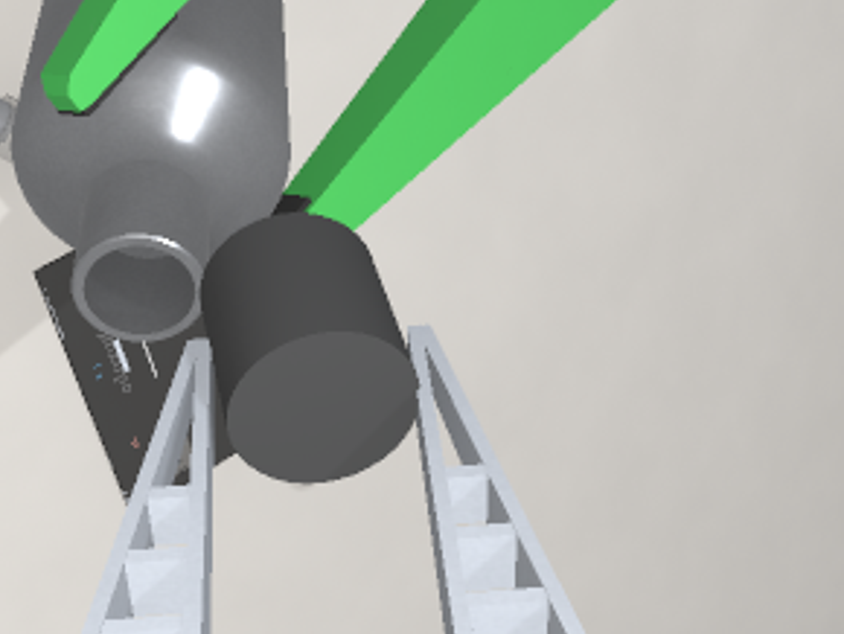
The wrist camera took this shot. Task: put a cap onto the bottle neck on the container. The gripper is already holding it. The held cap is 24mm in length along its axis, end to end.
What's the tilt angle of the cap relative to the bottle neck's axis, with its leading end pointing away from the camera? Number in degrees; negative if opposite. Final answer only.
1.0
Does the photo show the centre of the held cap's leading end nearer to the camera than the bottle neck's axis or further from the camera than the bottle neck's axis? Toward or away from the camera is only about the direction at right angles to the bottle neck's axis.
nearer
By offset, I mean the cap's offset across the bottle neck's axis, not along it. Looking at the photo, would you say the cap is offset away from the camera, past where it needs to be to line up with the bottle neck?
No
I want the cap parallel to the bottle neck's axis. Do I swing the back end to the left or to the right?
left
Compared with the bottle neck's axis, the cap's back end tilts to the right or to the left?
right
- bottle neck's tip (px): (139, 291)
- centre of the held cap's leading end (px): (287, 286)
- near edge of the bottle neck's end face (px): (139, 235)
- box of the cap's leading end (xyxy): [199, 211, 374, 355]
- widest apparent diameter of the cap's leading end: 177 px
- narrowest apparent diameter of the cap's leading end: 140 px
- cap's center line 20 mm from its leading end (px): (317, 385)
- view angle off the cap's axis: 37.1 deg
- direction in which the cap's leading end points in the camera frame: [-0.24, -0.57, 0.79]
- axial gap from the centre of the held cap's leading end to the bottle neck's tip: 16.4 mm
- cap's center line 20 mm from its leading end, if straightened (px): (292, 388)
